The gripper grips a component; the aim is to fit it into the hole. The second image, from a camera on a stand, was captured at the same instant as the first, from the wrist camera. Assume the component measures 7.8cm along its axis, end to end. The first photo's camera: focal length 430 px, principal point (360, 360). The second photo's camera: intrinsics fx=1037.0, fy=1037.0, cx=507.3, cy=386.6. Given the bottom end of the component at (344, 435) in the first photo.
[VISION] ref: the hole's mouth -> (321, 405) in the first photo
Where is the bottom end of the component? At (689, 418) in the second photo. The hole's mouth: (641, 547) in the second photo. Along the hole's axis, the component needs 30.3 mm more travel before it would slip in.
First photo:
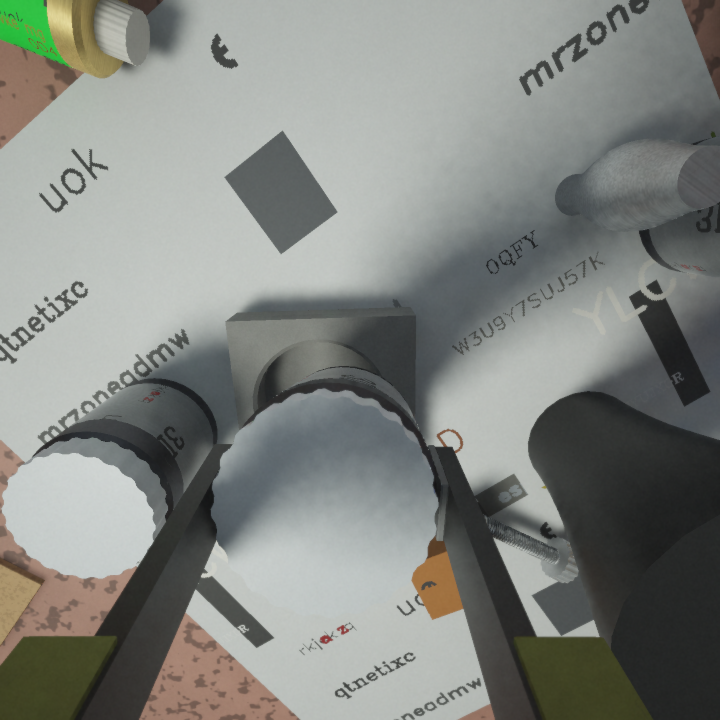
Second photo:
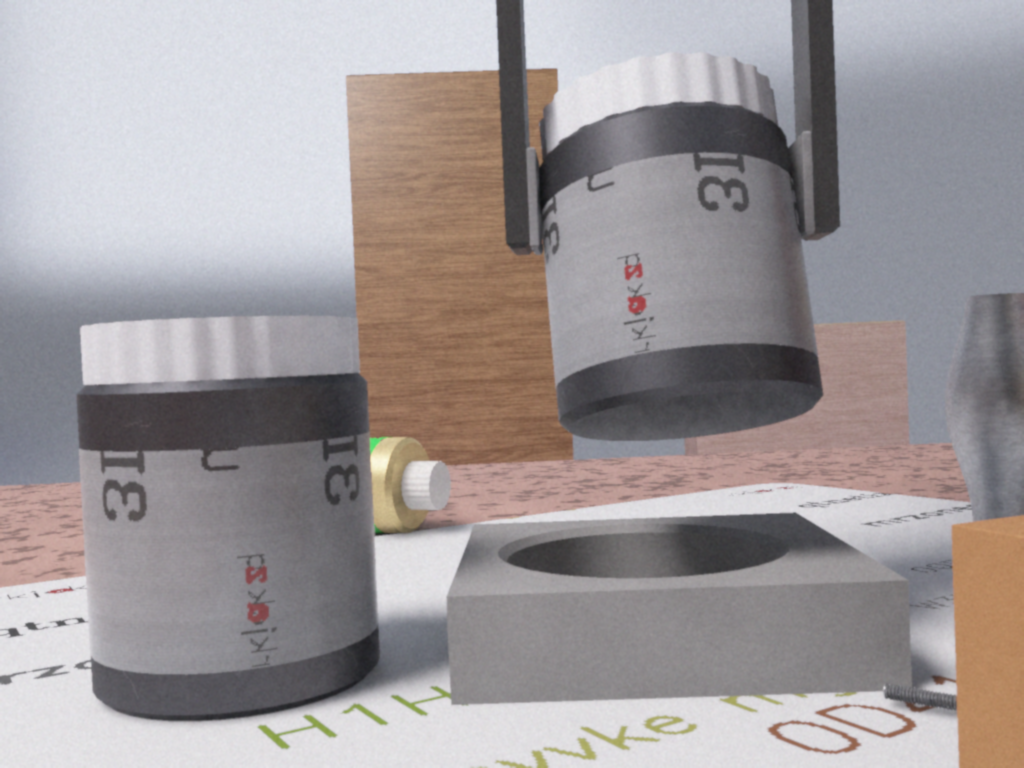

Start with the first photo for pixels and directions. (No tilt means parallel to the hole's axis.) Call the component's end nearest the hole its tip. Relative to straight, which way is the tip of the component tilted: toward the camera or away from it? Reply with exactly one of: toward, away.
away
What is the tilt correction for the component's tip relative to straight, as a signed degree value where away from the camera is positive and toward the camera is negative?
-13.6°
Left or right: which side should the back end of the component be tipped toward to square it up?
Right
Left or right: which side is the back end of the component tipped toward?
Left
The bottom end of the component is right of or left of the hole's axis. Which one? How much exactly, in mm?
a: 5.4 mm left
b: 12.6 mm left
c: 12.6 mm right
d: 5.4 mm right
c
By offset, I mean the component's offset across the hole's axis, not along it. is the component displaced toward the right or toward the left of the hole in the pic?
toward the right
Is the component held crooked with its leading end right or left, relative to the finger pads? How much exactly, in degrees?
3.0° right
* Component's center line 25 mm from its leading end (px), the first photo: (340, 451)
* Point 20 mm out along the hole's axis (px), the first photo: (317, 422)
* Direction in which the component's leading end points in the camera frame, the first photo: [0.03, -0.06, 1.00]
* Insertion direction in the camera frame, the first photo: [-0.01, -0.30, 0.95]
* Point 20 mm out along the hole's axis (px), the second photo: (637, 463)
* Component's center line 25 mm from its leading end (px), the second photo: (678, 317)
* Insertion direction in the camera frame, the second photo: [0.04, 1.00, 0.03]
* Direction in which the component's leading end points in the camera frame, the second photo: [0.07, 0.97, -0.22]
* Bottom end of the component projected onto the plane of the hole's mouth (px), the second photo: (694, 546)
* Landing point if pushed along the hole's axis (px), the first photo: (345, 407)
